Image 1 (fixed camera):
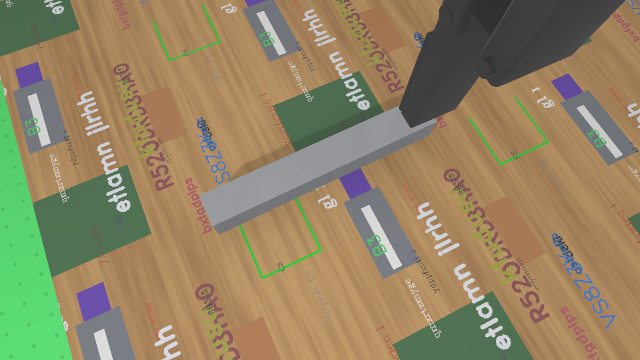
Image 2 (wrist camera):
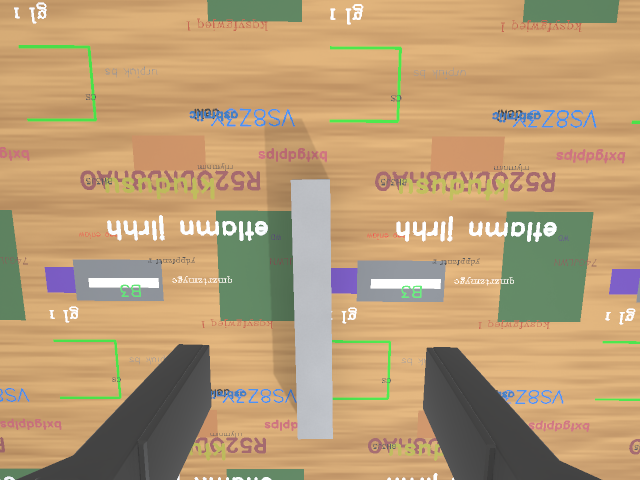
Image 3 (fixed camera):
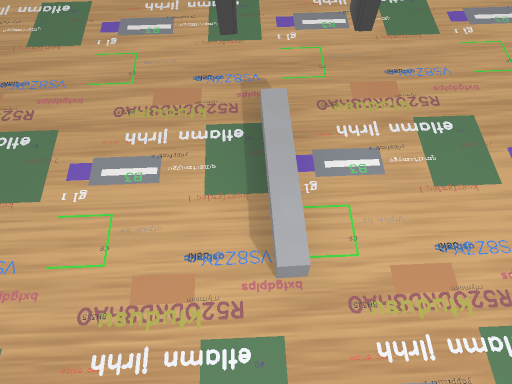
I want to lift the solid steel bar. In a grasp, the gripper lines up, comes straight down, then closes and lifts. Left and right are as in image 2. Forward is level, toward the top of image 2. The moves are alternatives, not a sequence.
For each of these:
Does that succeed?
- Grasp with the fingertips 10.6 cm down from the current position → Yes.
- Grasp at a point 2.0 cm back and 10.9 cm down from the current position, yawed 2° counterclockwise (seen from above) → Yes.
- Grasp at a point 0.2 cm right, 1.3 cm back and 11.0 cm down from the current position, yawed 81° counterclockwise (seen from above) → No.
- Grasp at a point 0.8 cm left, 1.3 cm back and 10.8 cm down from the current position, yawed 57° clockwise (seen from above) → No.
